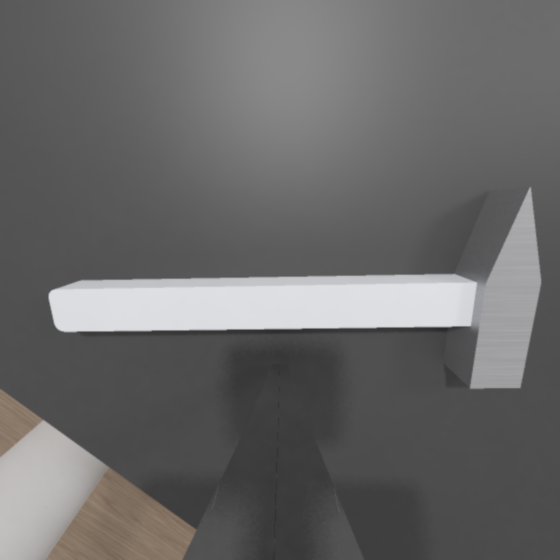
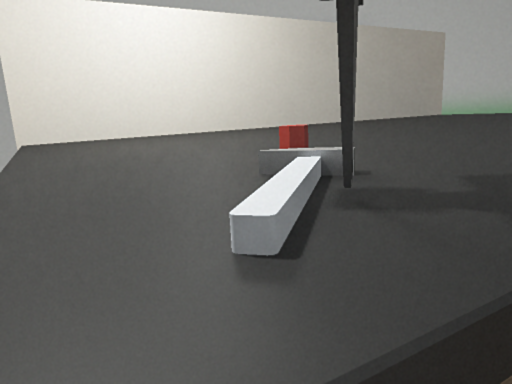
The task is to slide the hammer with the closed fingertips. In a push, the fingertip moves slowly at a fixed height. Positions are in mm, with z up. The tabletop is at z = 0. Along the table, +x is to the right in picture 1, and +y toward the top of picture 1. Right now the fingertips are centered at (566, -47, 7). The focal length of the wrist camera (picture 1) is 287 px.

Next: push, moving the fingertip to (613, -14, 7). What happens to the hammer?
It slides, and turns clockwise by about 10° (seen from above).

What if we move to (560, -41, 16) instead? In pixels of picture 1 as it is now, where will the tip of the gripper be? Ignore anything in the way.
(268, 366)
